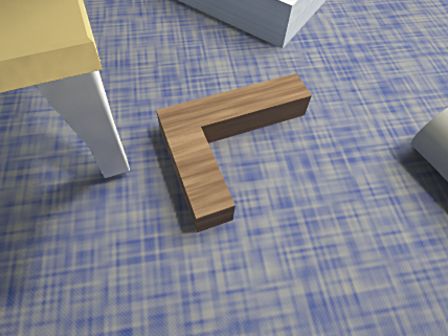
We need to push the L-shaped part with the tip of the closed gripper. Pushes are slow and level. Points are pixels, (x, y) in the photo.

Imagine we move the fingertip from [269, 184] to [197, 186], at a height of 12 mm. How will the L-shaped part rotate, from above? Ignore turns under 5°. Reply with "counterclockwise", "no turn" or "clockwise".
clockwise
